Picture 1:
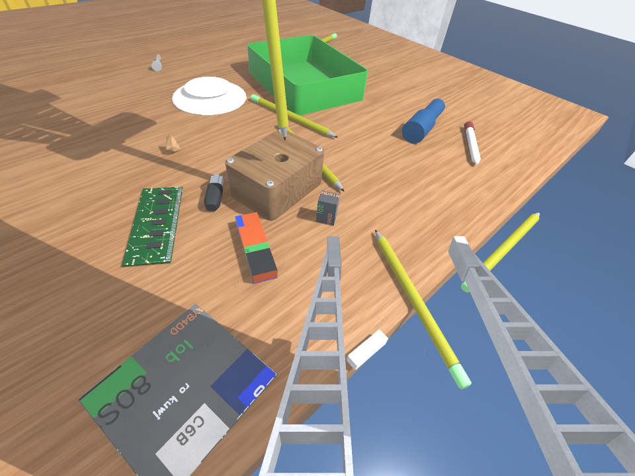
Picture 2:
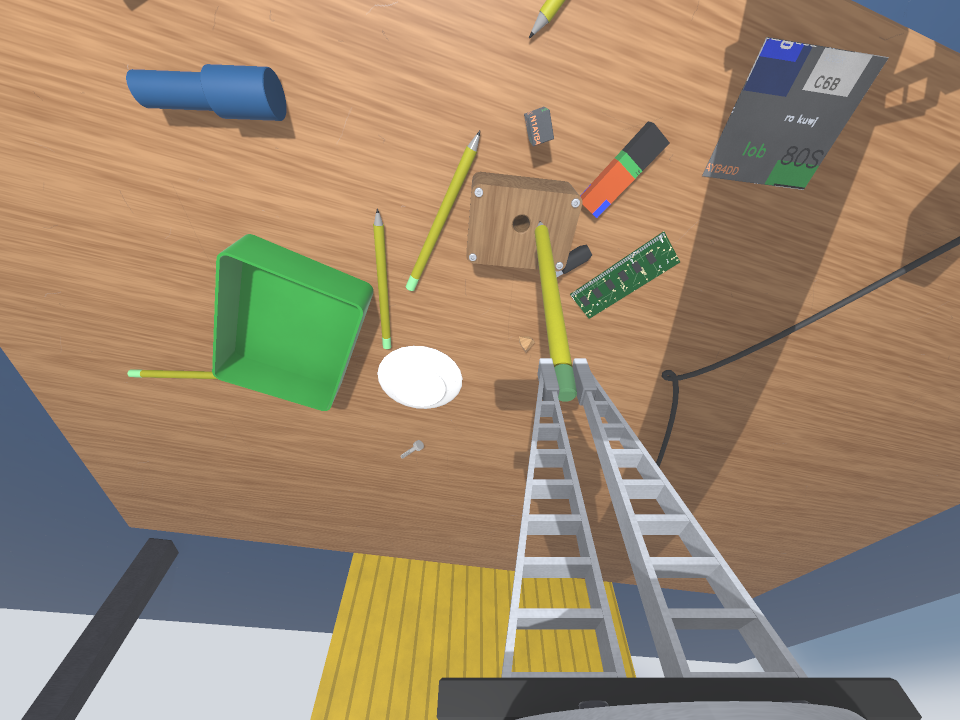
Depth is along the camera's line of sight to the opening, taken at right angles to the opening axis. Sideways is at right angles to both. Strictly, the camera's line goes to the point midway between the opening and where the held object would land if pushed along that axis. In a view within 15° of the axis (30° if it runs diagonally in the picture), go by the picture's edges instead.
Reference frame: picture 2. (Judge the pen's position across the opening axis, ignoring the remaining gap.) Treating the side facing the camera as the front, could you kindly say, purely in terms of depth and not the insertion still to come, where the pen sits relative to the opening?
In front of it

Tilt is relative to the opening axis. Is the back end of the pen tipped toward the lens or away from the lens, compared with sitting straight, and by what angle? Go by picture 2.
Away from the lens, 7°

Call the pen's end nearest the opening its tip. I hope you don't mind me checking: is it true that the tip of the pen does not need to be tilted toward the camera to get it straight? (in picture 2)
Yes

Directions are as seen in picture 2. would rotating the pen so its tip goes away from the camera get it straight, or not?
yes

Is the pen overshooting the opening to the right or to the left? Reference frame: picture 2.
right

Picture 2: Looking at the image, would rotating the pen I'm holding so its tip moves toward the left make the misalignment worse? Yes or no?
No
